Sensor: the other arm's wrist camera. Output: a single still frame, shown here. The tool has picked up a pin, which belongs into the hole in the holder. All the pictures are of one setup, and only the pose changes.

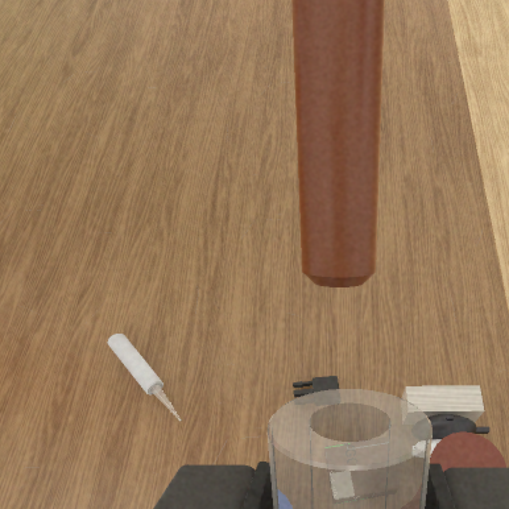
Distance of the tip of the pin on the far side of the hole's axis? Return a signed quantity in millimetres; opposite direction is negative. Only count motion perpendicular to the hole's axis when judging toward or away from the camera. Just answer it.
2
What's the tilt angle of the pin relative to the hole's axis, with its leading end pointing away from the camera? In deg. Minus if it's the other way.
0
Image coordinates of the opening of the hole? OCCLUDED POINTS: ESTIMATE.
(350, 420)
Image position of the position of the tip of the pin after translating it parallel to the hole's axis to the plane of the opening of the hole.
(339, 412)

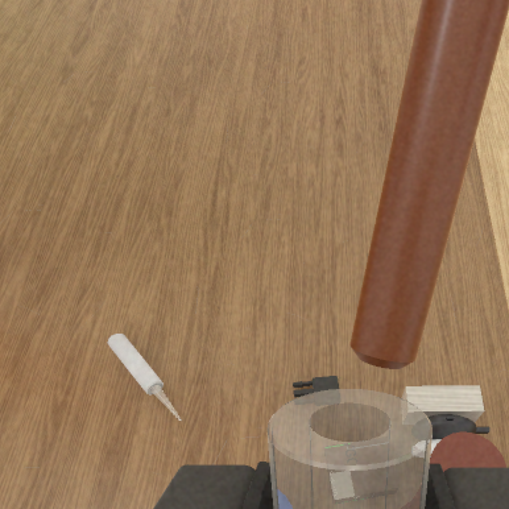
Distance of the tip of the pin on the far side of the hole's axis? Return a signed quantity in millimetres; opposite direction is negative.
2
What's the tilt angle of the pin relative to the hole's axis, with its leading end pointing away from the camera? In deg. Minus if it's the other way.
-6
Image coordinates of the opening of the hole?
(350, 420)
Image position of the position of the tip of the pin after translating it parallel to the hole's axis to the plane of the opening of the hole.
(378, 412)

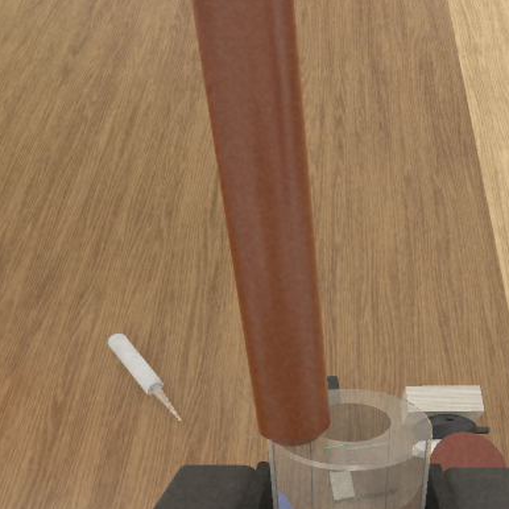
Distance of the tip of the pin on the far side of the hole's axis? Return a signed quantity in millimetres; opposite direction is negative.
-4
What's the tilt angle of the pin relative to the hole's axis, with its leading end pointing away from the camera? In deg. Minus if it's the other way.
-4
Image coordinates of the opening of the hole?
(350, 420)
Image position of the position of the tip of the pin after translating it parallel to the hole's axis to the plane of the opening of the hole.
(296, 437)

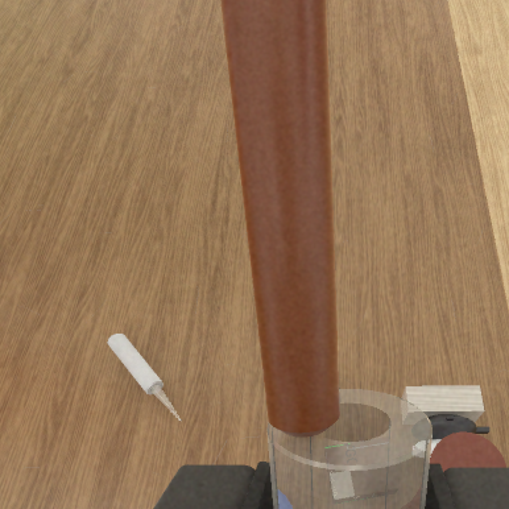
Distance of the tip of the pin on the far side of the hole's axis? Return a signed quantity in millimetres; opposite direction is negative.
-3
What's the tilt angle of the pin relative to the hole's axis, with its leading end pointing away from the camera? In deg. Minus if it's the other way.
0
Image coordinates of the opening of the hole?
(350, 420)
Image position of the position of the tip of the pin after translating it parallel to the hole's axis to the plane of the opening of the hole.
(305, 433)

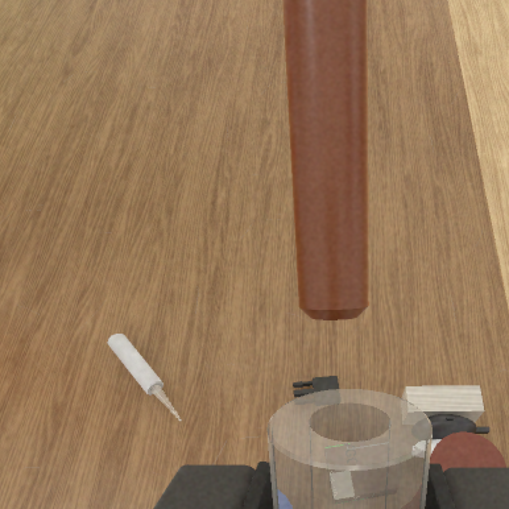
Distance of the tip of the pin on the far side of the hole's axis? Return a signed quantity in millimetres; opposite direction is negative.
3
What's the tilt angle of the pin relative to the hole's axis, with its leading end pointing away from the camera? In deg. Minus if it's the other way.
-8
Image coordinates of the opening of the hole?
(350, 420)
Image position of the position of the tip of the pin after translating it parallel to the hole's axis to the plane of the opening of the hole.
(334, 409)

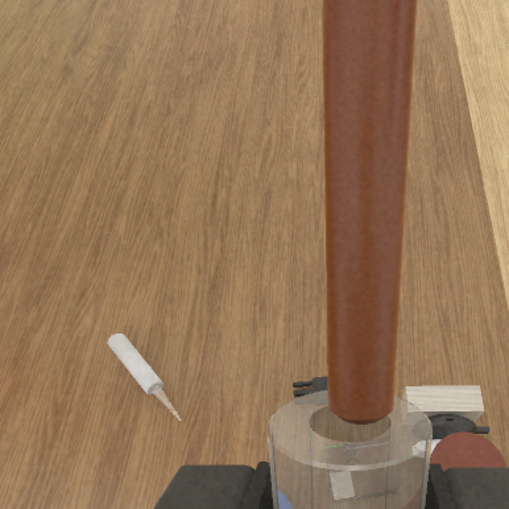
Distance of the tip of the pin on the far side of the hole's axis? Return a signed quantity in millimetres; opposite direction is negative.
1
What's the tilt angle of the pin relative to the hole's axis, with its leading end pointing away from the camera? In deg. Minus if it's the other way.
0
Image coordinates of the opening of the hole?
(350, 420)
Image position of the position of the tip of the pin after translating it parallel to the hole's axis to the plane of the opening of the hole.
(360, 417)
